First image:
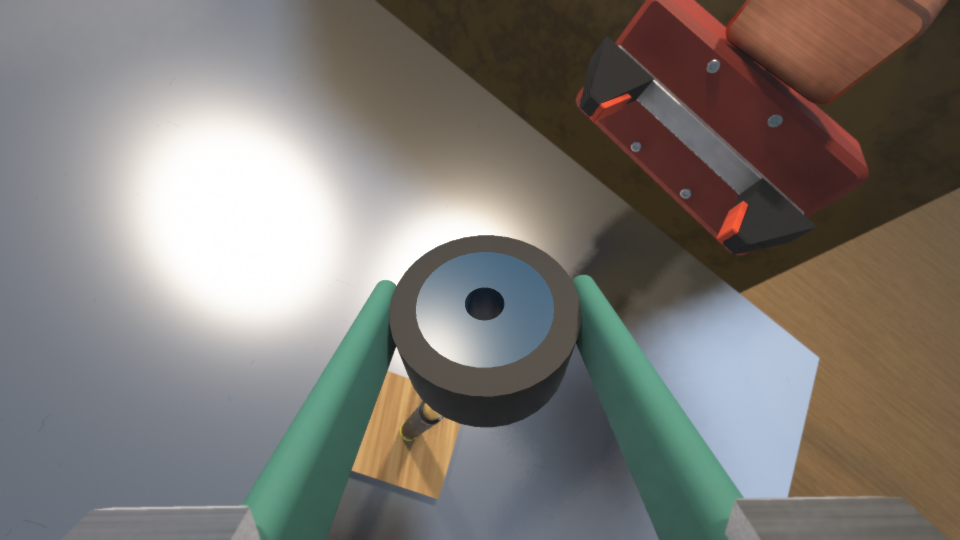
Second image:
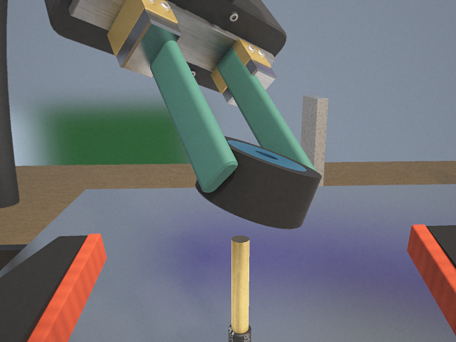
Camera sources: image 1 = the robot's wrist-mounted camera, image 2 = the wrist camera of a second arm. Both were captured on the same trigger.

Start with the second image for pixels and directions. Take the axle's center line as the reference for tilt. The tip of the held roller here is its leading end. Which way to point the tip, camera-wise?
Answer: Away from the camera.
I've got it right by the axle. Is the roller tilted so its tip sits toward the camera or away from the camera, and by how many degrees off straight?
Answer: Tip toward the camera, 3.9°
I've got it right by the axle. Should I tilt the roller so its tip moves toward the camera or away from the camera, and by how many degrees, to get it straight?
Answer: Tip away from the camera, 3.9°
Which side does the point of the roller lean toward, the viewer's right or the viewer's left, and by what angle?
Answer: The viewer's left, 19.7°
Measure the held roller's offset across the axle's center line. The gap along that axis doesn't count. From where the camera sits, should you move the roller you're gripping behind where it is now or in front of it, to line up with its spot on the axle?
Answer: Behind
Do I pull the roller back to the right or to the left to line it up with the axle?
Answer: left
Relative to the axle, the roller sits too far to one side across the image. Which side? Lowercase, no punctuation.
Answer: right
